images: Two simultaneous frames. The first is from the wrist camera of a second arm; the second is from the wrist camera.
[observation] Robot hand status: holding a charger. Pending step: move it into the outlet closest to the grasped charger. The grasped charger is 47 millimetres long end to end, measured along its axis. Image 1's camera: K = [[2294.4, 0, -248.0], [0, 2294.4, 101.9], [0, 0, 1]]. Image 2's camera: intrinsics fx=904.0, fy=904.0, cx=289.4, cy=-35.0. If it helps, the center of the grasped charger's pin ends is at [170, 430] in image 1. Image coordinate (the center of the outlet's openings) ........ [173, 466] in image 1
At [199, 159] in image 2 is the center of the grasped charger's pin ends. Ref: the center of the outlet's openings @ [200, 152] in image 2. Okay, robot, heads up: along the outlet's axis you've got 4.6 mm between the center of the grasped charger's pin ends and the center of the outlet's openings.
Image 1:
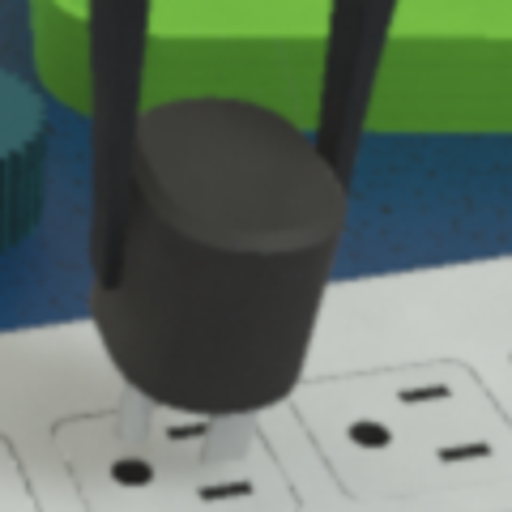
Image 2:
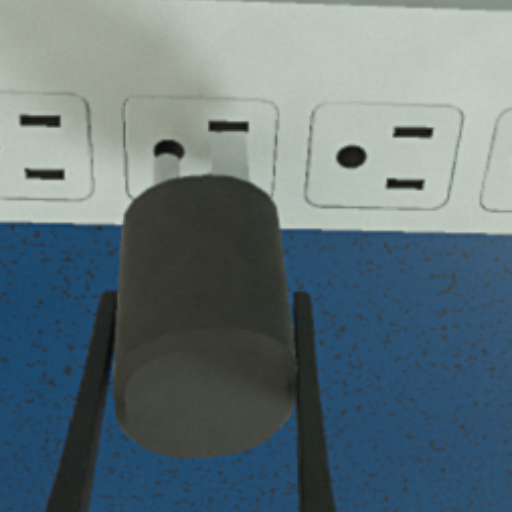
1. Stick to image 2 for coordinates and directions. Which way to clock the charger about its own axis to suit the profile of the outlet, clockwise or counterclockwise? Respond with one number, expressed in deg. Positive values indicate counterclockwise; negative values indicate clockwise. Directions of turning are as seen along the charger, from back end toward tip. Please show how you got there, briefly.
Across its tip, its midline runs from [153, 162] to [244, 157]
Matched to the outlet, that would run from [153, 161] to [243, 158]
So it's rolled about 1° counterclockwise
Answer: -1
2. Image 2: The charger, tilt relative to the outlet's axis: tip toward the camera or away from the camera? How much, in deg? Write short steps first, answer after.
Tip at [199, 159]
30 mm back along its center line: [203, 302]
If it were straight, that would be at [186, 290]
The difference has a component of 11.6 px away from the camera
At about 4.57 px/mm, that's 11.6 / 4.57 = 2.5 mm
Its back end leans asin(2.5 / 30) = 5° that way, so its tip points toward the camera
Answer: Toward, 5 degrees
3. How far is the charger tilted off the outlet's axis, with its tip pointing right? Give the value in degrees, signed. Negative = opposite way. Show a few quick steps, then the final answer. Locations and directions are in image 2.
Tip at [199, 159]
30 mm back along its center line: [203, 302]
If it were straight, that would be at [186, 290]
The difference has a component of 17.6 px right
At about 6.52 px/mm, that's 17.6 / 6.52 = 2.7 mm
Its back end leans asin(2.7 / 30) = 5° that way, so its tip points left
Answer: -5
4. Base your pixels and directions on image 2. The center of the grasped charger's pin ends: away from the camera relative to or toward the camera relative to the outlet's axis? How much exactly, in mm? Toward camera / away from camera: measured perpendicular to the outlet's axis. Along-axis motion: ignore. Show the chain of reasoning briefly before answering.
Image 2: tip at [199, 159], outlet at [200, 152]
Image 1: tip at [170, 430], outlet at [173, 466]
Let g be the gap along the axis, d the offset away from image 2's camera, and s the offset to the right in image 2
s ≈ -0.1 mm
In image 2 it looks 1.3 mm out along the axis: 0.65 g + 0.76 d = 1.3
In image 1 it looks 4.7 mm out along the axis: 0.75 g - 0.62 d + 0.22 s = 4.7
Solving: g = 4.5 mm, d = -2.2 mm
Answer: Toward, 2.2 mm
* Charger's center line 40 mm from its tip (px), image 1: [225, 204]
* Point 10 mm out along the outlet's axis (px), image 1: [178, 409]
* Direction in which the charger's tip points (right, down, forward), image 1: [-0.07, 0.80, 0.60]
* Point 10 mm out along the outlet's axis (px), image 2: [196, 189]
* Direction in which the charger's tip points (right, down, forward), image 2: [-0.11, -0.56, 0.82]
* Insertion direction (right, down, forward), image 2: [-0.03, -0.48, 0.88]
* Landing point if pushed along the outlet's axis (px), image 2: [200, 143]
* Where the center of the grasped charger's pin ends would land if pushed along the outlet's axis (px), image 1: [167, 455]
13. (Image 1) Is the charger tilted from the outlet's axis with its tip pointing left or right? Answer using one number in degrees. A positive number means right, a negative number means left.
-6
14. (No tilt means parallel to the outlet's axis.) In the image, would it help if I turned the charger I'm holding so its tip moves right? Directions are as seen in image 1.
Yes
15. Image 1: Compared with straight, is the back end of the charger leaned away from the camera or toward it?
Toward the camera
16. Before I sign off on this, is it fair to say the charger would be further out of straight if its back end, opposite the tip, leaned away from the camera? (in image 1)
No
